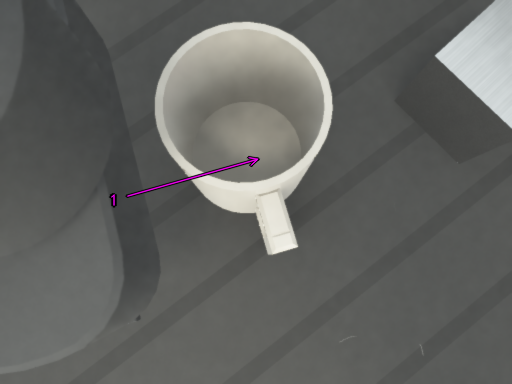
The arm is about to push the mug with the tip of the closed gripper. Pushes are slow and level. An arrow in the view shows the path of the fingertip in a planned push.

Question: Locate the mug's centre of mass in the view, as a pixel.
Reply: (248, 147)
